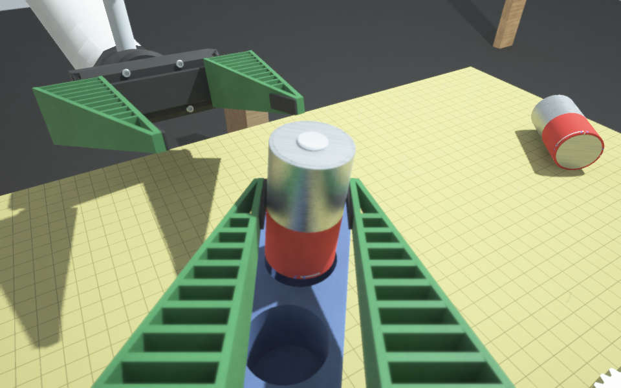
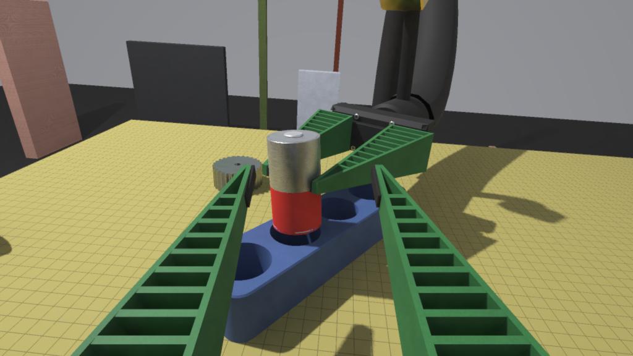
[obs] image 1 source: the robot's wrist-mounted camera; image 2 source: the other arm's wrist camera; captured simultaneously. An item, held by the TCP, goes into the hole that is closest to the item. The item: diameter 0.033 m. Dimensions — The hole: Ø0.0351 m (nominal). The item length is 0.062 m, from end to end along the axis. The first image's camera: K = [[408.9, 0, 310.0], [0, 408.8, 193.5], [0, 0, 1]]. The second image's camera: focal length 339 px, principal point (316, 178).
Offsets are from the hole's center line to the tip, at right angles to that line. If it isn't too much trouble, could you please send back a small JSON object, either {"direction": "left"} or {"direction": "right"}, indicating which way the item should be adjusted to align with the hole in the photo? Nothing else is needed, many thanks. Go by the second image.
{"direction": "left"}
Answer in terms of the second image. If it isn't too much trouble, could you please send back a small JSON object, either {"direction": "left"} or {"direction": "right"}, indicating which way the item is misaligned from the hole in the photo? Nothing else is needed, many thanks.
{"direction": "right"}
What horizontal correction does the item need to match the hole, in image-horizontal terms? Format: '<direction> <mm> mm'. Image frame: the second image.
left 1.1 mm
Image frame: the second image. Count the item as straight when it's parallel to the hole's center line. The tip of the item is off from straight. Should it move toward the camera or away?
away
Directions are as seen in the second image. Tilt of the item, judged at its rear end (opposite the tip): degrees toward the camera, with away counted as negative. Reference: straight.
-4°
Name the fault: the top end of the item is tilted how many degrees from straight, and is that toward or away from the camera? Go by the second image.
4 degrees away from the camera
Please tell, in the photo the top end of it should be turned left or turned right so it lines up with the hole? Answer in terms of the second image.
right
